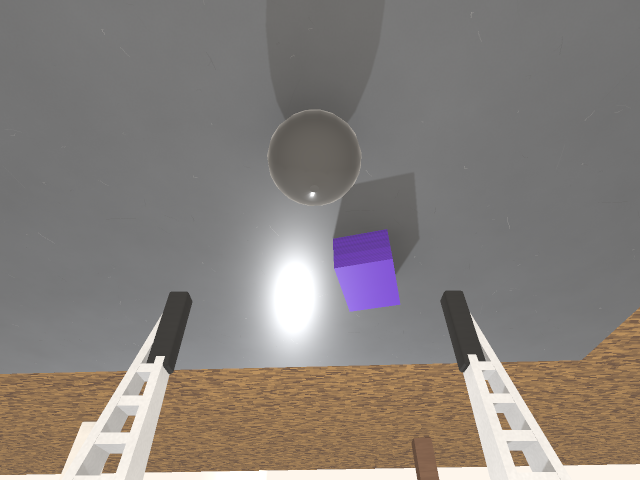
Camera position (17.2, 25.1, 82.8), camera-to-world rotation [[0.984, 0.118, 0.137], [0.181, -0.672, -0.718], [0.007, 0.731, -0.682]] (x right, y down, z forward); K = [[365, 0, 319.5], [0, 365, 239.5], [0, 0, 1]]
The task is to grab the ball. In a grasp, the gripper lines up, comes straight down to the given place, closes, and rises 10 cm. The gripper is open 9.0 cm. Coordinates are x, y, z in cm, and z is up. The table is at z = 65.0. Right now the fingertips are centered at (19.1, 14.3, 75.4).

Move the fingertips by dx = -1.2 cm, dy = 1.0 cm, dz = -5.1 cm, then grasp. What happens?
The fingers miss it, and close on air.
